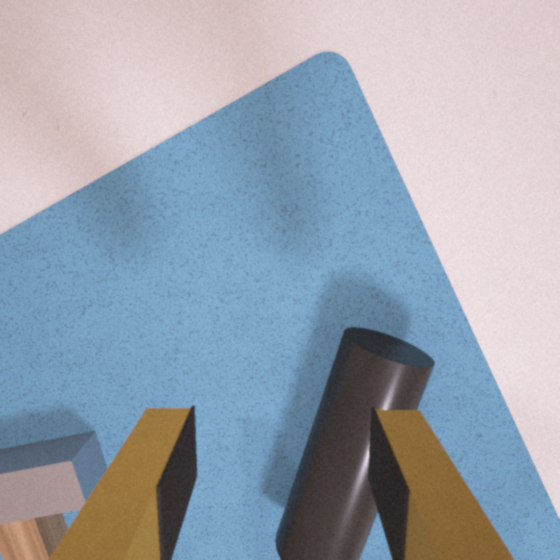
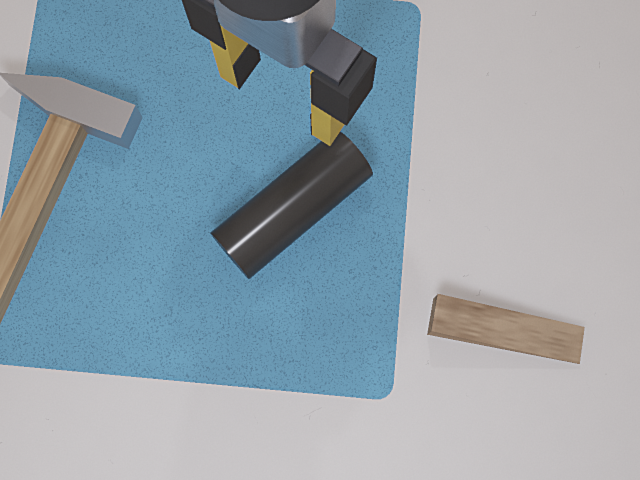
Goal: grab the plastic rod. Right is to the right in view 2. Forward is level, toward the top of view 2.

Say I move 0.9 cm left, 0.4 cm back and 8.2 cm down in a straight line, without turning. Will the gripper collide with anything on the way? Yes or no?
Yes
